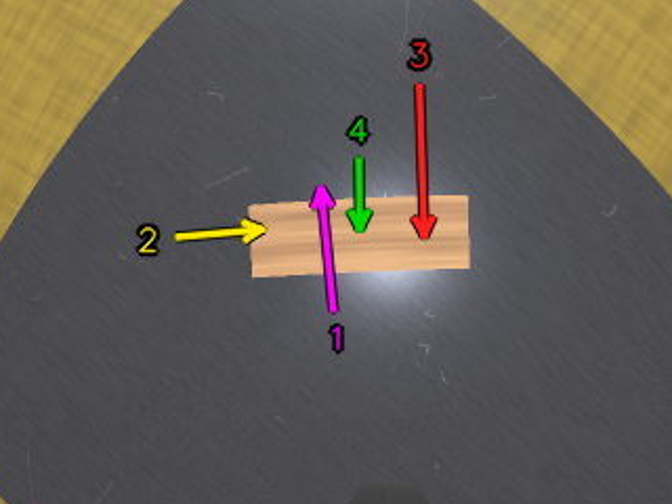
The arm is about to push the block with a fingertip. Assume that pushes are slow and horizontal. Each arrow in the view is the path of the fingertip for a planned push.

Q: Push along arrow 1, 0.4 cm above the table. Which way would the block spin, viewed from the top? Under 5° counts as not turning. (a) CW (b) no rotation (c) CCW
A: a
